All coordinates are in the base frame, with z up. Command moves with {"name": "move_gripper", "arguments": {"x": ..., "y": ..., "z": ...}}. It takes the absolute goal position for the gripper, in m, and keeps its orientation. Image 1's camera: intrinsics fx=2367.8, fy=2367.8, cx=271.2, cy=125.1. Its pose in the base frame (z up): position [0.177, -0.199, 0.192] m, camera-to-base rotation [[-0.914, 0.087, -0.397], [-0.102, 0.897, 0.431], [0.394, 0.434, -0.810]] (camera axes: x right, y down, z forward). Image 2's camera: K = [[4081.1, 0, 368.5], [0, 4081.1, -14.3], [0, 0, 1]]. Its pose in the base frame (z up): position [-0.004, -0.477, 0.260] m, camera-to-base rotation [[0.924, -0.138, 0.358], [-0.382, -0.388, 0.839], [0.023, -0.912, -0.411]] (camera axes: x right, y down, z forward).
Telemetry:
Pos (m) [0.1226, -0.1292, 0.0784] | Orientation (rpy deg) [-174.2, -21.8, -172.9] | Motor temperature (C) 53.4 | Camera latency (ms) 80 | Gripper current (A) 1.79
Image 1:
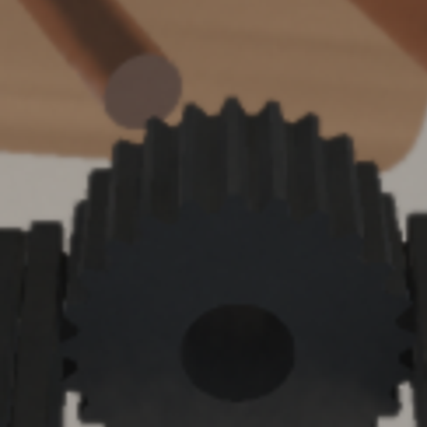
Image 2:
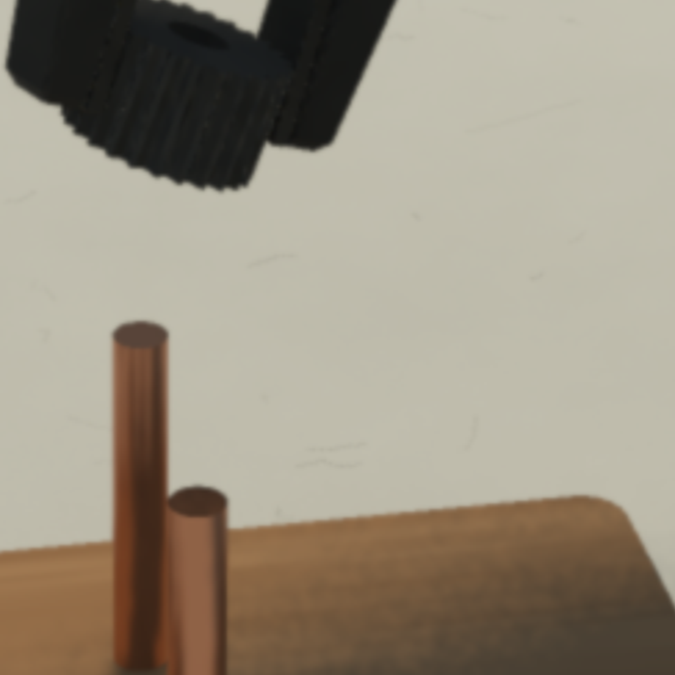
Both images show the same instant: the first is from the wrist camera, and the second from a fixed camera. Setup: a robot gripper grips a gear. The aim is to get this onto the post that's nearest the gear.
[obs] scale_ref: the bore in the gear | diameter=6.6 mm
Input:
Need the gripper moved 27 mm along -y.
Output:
{"name": "move_gripper", "arguments": {"x": 0.1226, "y": -0.1562, "z": 0.0784}}

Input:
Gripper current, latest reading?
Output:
1.79 A
